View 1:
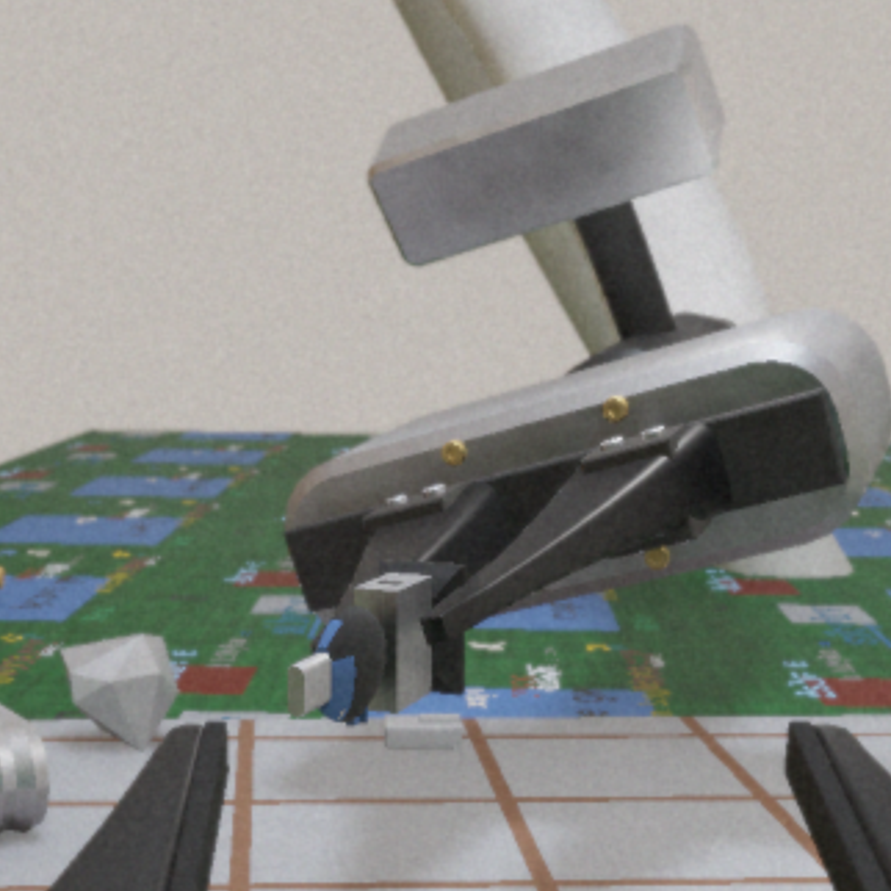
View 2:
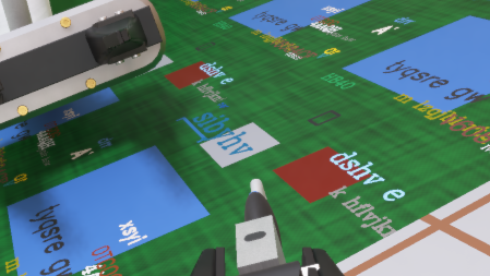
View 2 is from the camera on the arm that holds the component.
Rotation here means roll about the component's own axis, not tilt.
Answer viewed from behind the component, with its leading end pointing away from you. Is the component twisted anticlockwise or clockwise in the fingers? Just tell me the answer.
anticlockwise

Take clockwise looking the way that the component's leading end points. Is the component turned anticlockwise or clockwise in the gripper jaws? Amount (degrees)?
anticlockwise, 17°
